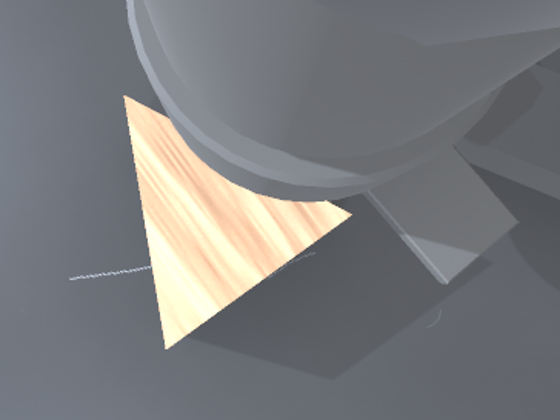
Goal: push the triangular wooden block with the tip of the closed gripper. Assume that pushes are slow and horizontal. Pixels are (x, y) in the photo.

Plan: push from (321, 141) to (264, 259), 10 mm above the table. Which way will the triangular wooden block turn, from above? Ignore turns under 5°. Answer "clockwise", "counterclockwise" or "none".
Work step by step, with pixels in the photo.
In the photo, it goes mostly down.
The center of mass is at (216, 222).
The push's line passes right of the center of mass.
Pushing down, right of the center of mass, turns it clockwise.
Answer: clockwise
